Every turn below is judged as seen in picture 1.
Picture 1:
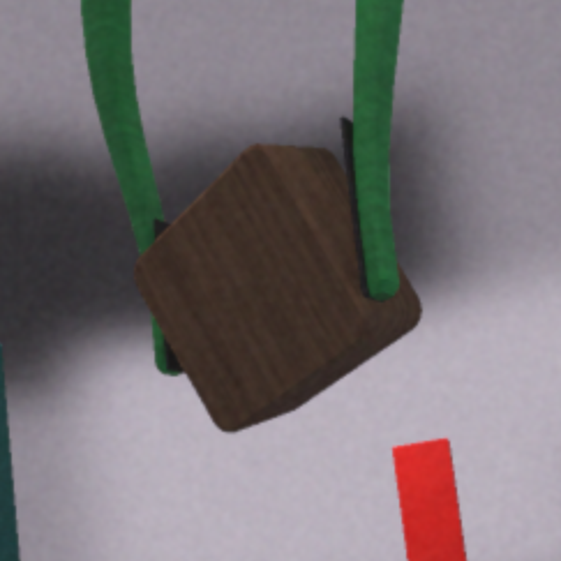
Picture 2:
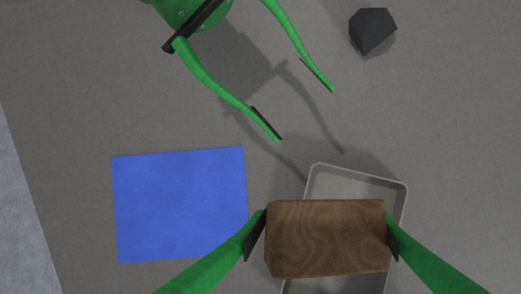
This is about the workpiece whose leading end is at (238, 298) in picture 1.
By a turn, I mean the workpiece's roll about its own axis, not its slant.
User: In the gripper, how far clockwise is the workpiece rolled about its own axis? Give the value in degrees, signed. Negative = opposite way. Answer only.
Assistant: -15
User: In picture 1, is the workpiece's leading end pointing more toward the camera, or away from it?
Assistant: toward
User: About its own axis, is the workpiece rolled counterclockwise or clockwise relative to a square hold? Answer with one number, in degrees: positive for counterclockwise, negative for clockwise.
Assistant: 15
